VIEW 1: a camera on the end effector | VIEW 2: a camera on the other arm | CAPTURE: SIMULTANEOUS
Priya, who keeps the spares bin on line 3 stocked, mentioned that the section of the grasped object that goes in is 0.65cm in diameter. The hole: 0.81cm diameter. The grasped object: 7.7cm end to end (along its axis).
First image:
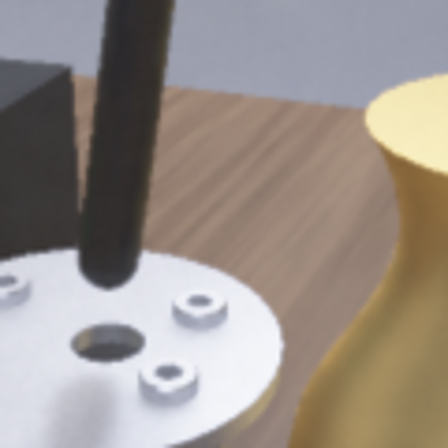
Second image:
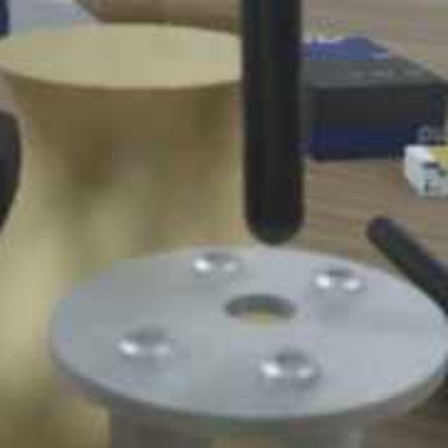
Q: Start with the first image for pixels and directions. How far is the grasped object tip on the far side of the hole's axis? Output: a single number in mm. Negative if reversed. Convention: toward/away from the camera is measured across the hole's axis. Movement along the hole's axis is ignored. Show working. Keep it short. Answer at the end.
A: The first image: tip at (104, 286), hole at (108, 342)
The second image: tip at (274, 245), hole at (260, 308)
Let g be the gap along the axis, d the offset away from the first image's camera, and s the offset to the right in the first image
s ≈ -0.1 mm
In the first image it looks 5.6 mm out along the axis: 0.86 g + 0.52 d = 5.6
In the second image it looks 1.2 mm across the axis (right is positive): -1.0 d - 0.06 s = 1.2
Solving: g = 7.2 mm, d = -1.2 mm
So: -1.2

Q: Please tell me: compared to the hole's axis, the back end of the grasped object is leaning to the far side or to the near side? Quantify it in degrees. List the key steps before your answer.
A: If it were straight, the grasped object would be seen about 62° from end-on
It's seen about 65° from end-on
Its back end leans 65 - 62 = 3° to the far side, so its tip points to the near side
So: 3° to the far side

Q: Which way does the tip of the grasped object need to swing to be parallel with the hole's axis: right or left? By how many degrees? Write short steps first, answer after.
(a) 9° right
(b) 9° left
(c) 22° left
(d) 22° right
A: Tip at (104, 286)
20 mm back along its center line: (128, 100)
If it were straight, that would be at (95, 102)
The difference has a component of 33.4 px right
At about 10.37 px/mm, that's 33.4 / 10.37 = 3.2 mm
Its back end leans asin(3.2 / 20) = 9° that way, so its tip points left
So: a
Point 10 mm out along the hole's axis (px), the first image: (103, 257)
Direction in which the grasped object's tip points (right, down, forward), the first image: [-0.12, 0.94, 0.31]
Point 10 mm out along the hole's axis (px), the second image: (264, 220)
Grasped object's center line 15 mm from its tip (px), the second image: (272, 101)
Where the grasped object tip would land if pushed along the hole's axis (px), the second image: (271, 309)
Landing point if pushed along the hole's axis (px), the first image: (107, 348)
